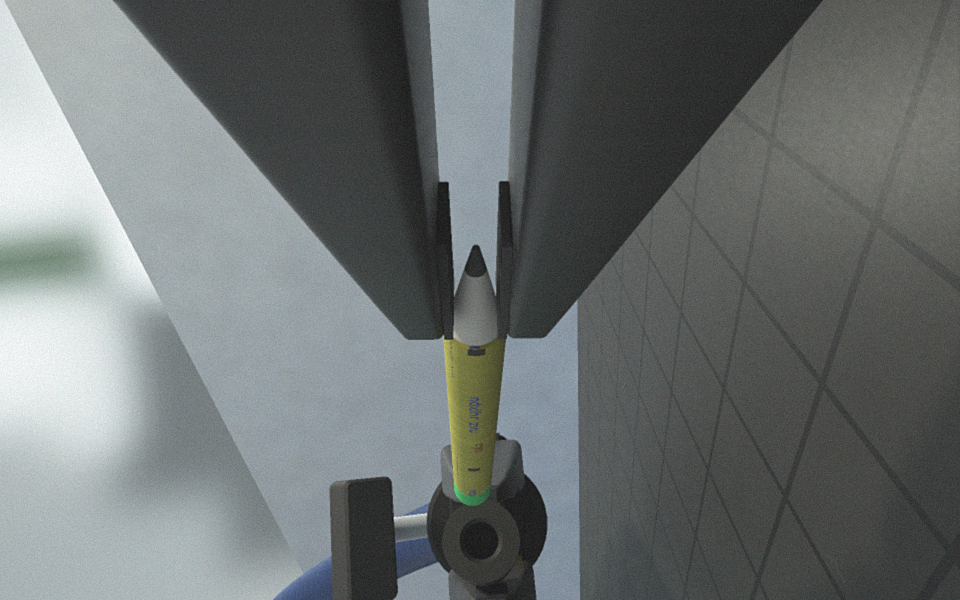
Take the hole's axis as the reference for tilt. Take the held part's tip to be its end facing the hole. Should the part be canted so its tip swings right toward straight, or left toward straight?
Right

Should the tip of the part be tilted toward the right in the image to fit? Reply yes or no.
yes

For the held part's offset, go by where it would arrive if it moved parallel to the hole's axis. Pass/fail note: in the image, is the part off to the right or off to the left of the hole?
Off to the left

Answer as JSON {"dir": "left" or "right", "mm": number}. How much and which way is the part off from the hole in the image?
{"dir": "left", "mm": 2.1}

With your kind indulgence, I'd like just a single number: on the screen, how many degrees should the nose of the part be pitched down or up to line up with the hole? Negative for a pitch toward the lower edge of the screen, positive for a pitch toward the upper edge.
+6.4°

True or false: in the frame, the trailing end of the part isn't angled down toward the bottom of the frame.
True

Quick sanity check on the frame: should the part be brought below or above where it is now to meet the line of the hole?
Below

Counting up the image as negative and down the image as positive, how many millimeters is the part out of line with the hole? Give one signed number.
-13.3 mm
